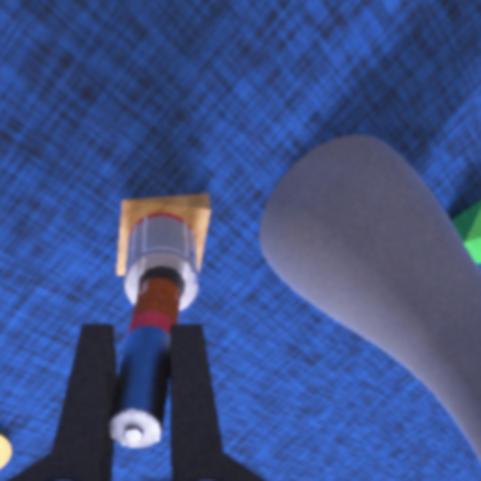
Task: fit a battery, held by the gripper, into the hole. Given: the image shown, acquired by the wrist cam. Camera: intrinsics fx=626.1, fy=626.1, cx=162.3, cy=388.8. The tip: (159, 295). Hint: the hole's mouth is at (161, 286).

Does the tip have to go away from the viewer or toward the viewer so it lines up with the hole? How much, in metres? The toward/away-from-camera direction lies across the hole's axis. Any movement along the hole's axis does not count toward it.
away, 0.0005 m
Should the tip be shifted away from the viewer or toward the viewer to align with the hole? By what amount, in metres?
away, 0.0005 m
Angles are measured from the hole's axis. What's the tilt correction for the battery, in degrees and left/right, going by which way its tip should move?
6° left
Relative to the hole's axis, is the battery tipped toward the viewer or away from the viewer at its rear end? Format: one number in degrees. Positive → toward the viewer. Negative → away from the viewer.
1
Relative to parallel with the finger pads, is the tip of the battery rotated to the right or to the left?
right
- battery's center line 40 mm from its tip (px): (137, 415)
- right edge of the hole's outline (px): (184, 286)
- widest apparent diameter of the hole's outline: 46 px
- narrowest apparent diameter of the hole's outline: 38 px
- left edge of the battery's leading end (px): (138, 294)
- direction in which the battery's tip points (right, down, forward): [0.10, -0.68, 0.72]
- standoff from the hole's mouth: 0.0044 m
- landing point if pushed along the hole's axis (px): (159, 284)
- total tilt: 6°
